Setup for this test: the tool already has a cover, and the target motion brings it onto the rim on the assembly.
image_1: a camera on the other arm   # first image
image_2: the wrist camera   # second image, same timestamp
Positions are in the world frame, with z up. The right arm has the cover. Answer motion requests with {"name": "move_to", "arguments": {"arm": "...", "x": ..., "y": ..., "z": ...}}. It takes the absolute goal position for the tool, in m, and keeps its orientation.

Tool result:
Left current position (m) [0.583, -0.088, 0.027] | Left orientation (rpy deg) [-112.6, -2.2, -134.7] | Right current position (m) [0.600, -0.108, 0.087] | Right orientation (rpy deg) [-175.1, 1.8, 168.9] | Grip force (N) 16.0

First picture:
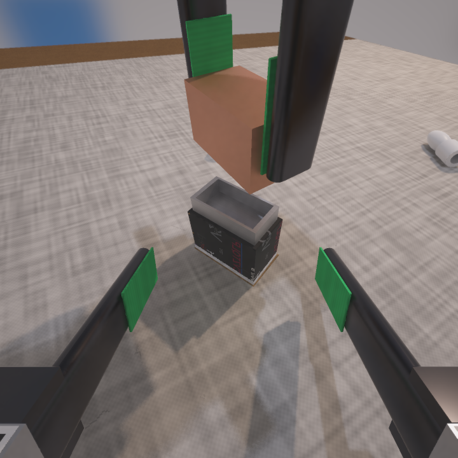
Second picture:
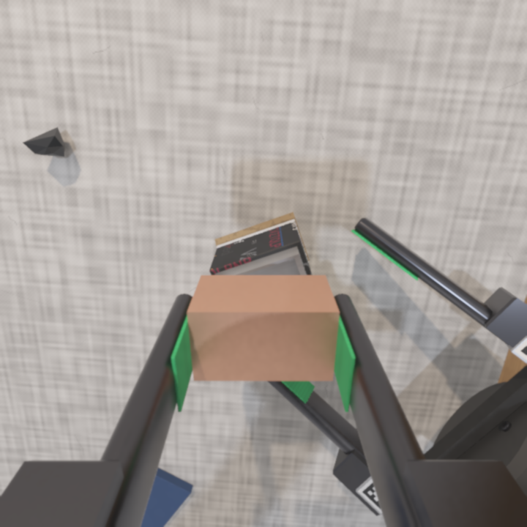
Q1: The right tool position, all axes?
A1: [0.600, -0.108, 0.087]

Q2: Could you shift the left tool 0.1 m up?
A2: {"name": "move_to", "arguments": {"arm": "left", "x": 0.583, "y": -0.088, "z": 0.127}}
